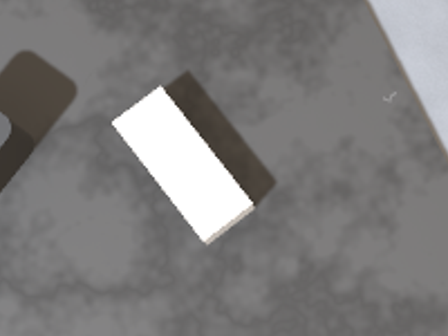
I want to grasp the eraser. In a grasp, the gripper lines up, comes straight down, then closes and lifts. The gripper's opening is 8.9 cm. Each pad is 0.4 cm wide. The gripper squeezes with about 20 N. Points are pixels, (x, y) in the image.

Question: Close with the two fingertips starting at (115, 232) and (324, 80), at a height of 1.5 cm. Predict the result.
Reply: The fingers miss it, and close on air.
